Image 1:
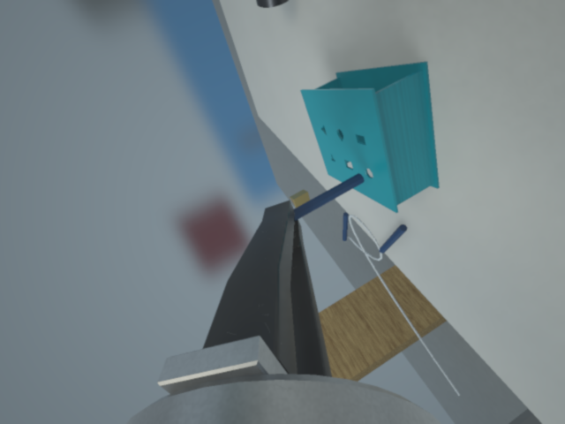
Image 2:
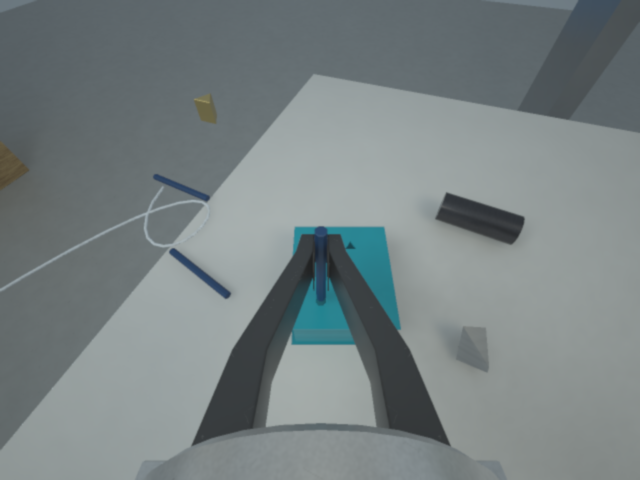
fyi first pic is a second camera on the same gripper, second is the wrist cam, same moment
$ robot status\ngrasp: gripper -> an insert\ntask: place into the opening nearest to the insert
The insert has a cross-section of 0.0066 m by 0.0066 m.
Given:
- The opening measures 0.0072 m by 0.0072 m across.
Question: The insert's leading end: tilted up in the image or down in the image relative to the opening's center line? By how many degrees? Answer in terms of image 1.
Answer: 0.0°
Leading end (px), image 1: (361, 177)
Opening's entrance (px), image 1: (368, 173)
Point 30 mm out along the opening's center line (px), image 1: (330, 194)
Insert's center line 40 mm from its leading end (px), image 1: (309, 206)
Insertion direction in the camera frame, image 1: [0.87, -0.48, 0.13]
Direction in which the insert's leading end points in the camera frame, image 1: [0.87, -0.48, 0.13]
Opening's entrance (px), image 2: (321, 300)
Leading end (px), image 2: (321, 297)
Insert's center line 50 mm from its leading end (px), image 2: (321, 259)
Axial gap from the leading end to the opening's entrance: 6 mm
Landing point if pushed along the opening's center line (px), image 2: (321, 300)
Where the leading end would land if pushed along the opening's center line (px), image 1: (368, 173)
